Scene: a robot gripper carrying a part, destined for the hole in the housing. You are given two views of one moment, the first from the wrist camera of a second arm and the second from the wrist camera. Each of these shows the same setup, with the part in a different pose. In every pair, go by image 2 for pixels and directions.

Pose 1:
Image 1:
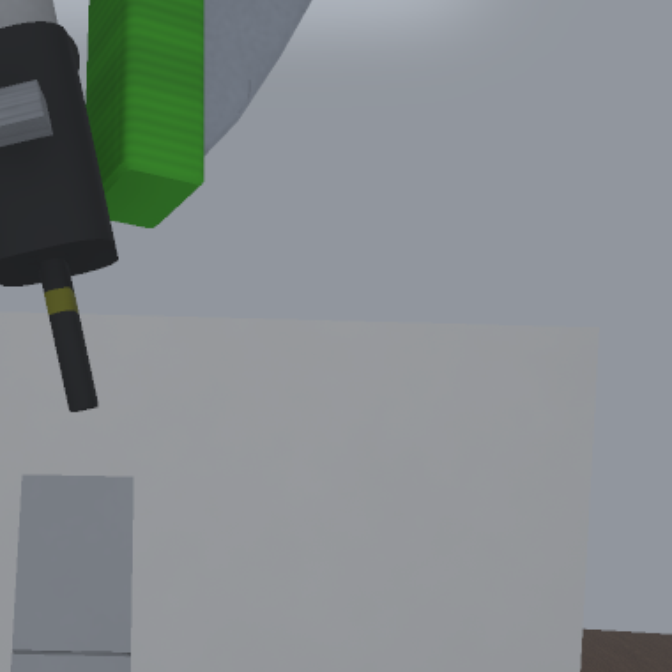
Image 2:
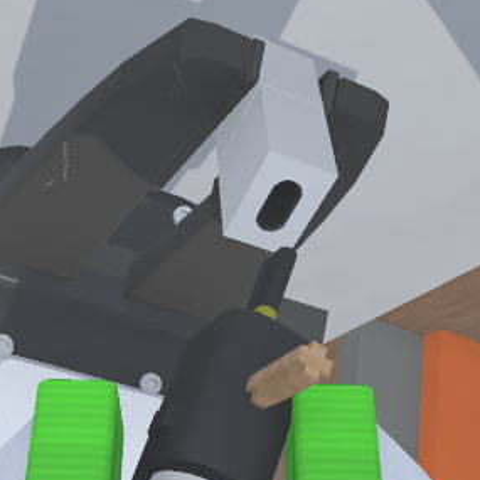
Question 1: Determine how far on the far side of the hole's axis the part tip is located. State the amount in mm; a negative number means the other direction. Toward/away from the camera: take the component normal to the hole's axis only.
1.2

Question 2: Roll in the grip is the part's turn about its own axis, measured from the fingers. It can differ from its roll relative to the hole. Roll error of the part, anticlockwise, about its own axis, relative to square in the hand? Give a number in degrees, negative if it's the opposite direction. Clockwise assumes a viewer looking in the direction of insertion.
-26.8

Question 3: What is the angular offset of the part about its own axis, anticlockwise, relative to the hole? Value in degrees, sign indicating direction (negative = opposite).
-5.9

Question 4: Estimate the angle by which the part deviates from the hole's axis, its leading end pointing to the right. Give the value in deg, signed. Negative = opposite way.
23.0

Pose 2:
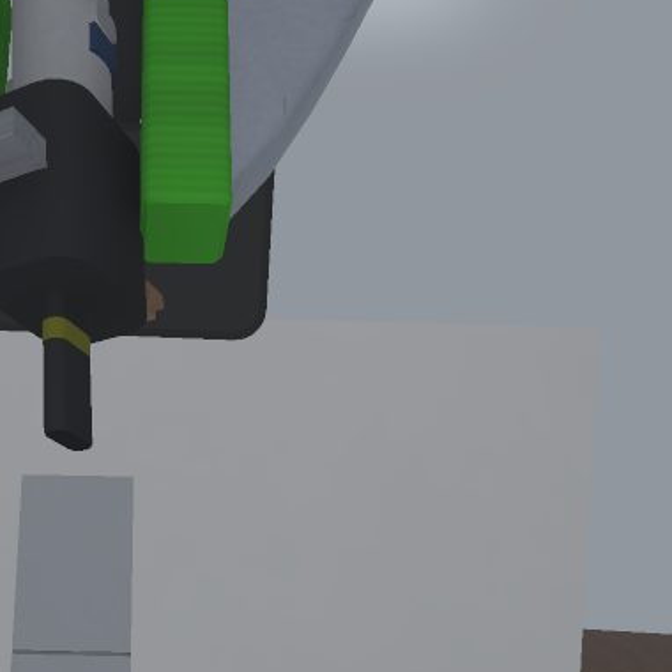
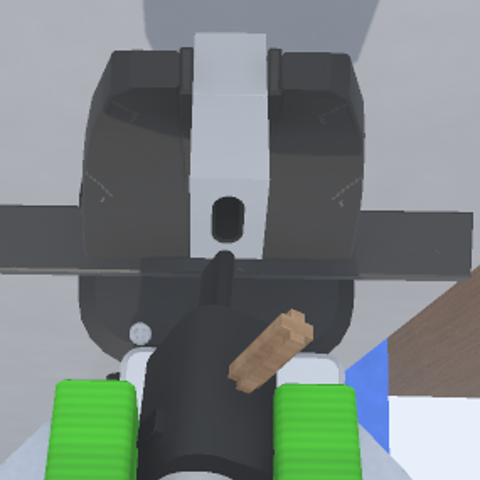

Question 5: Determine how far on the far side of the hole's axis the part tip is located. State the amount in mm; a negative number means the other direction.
2.7

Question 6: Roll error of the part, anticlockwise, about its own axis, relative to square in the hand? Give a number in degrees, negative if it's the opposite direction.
-27.4

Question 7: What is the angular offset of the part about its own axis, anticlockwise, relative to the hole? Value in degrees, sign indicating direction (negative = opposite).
-27.5

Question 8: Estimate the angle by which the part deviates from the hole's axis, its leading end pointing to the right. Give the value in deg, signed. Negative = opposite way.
3.2

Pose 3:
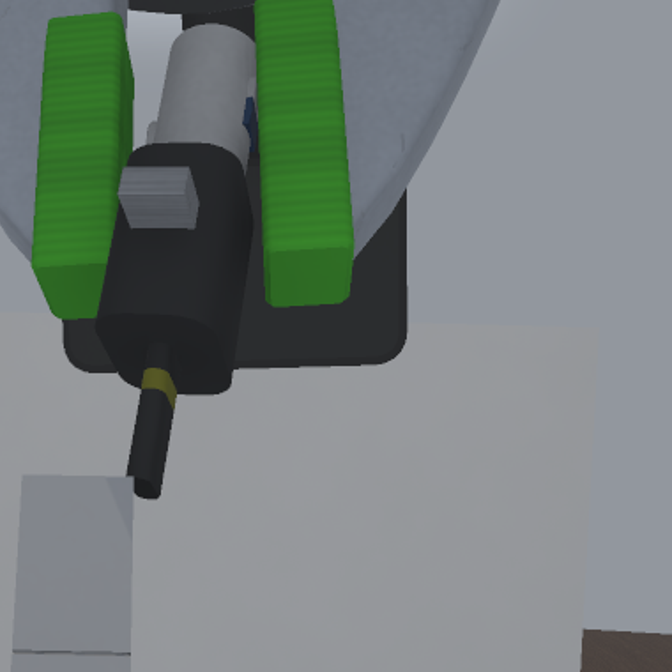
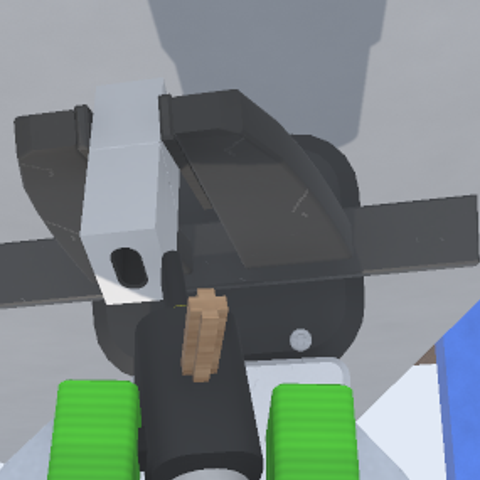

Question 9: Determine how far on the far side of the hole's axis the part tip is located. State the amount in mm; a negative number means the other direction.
-2.3

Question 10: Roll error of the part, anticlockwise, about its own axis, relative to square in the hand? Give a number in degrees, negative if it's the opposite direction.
-4.8

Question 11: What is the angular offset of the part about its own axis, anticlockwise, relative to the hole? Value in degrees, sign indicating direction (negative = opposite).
-13.9

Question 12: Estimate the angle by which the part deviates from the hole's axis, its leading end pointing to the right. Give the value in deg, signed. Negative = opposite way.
-8.3

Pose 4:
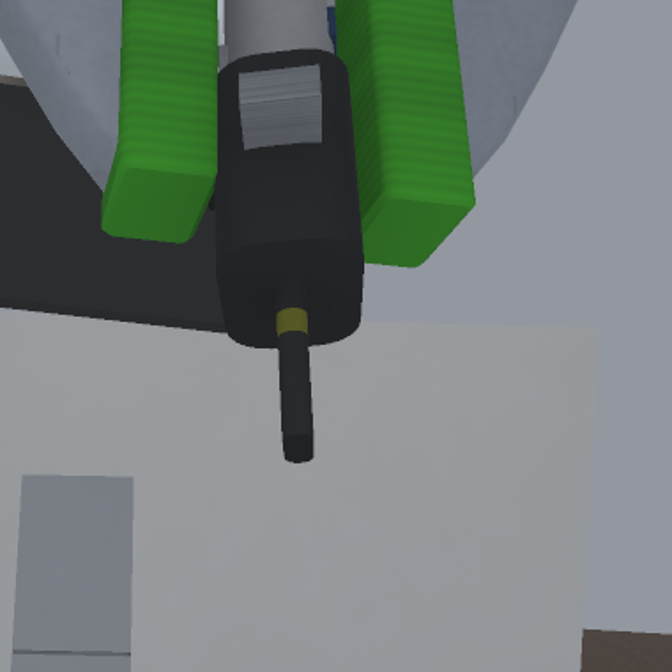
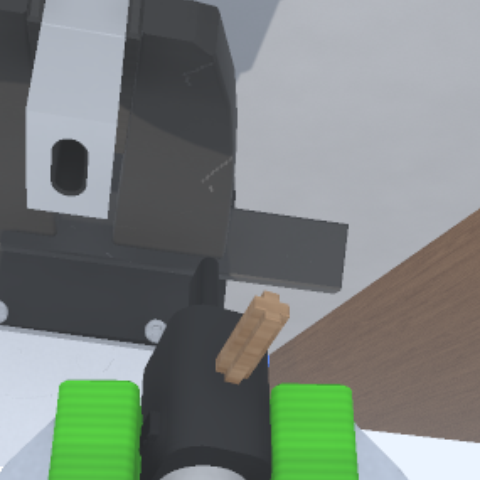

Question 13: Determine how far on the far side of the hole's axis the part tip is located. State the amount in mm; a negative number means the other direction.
12.4

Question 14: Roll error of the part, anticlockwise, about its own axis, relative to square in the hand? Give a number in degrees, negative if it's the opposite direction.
-20.3

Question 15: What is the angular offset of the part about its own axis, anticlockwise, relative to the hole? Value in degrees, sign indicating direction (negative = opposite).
-10.8

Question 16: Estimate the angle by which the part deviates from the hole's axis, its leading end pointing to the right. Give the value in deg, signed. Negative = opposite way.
-0.2

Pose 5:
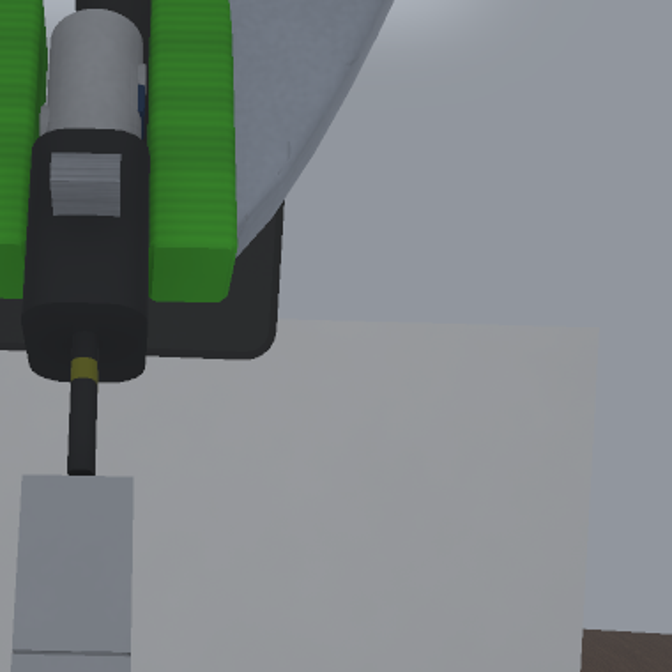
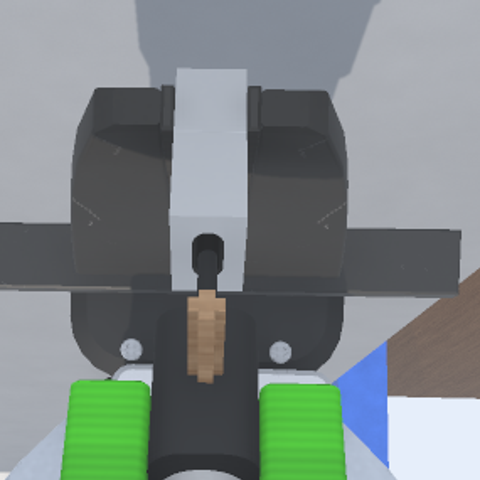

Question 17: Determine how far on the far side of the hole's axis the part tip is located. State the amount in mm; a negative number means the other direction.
0.0

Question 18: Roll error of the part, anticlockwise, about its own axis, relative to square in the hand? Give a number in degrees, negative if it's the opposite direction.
0.0

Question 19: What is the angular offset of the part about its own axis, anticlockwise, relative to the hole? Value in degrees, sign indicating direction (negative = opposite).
0.0

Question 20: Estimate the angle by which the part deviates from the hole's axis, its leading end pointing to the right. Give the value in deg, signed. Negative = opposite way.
0.0
